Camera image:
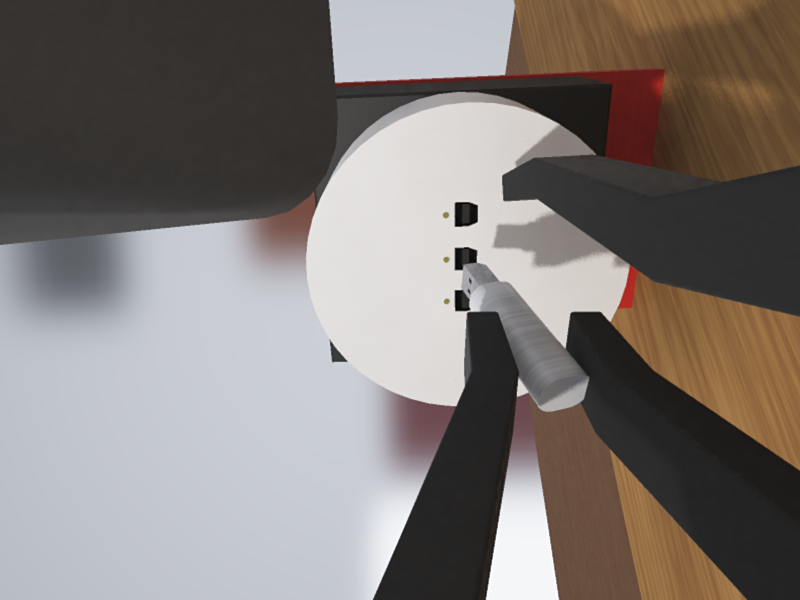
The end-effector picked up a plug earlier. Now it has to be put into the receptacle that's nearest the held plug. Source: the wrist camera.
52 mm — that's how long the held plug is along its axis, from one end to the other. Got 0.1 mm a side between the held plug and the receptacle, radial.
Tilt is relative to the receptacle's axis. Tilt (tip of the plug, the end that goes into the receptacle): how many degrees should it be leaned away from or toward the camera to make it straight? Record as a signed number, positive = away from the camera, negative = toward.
16°

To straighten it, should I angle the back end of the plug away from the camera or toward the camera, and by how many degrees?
Toward the camera, 16 degrees

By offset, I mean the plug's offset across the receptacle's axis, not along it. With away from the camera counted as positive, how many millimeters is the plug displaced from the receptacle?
-3.6 mm

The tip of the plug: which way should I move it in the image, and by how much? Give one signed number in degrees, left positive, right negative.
-13°

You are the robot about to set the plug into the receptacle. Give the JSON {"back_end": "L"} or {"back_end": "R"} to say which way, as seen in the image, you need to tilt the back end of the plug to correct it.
{"back_end": "L"}
